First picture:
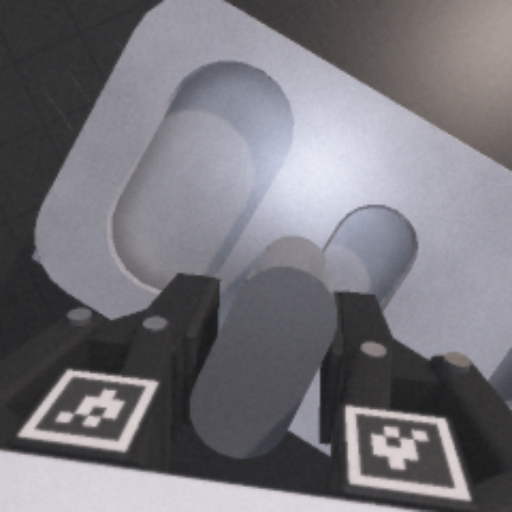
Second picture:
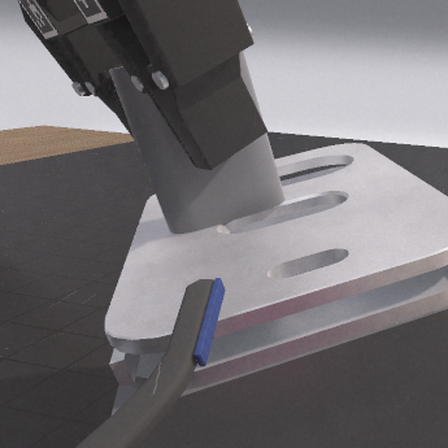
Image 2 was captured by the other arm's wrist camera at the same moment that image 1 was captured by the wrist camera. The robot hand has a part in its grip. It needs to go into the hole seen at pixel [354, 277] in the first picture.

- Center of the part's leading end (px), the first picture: (278, 301)
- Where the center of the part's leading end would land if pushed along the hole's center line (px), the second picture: (229, 213)
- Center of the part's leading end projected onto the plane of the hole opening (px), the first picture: (278, 300)
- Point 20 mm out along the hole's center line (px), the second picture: (267, 152)
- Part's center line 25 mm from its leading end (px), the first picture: (272, 324)
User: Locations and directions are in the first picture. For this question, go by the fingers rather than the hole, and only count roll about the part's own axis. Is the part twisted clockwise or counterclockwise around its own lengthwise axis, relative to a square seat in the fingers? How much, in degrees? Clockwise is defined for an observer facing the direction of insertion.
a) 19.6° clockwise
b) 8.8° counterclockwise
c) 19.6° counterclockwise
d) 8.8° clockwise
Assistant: a
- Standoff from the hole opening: 0.2 mm
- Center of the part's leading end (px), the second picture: (229, 213)
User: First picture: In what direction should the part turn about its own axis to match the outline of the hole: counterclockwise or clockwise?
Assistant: Clockwise
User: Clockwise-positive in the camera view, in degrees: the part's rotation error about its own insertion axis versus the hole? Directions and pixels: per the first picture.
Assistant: -6.2°
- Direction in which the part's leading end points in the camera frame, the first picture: [0.10, -0.11, 0.99]
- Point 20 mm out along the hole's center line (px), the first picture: (361, 292)
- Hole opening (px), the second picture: (284, 211)
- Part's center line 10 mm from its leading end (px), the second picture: (220, 186)
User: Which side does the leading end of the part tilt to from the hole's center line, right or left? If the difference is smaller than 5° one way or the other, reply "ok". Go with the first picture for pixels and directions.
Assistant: ok
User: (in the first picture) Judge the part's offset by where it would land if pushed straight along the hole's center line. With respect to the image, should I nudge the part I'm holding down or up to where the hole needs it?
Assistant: up
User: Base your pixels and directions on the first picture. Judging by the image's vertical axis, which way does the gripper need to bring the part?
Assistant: Up
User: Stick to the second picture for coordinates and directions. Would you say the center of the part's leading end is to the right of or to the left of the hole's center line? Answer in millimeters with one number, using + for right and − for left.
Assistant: -17.7
